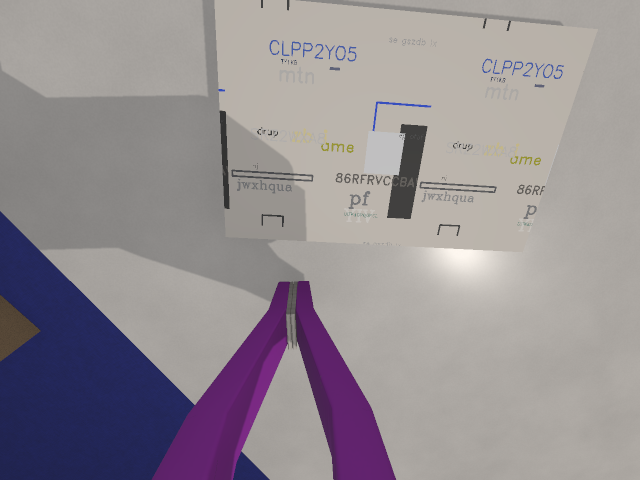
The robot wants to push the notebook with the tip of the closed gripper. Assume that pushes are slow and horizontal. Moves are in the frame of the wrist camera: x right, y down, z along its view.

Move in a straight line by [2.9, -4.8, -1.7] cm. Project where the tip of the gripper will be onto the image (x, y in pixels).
[354, 199]

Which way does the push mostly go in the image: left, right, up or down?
up

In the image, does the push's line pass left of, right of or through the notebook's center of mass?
Through it

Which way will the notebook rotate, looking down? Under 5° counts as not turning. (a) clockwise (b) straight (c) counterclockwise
b

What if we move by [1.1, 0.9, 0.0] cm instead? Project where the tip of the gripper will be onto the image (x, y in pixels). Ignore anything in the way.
[316, 315]

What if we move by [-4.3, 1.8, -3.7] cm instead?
[175, 361]
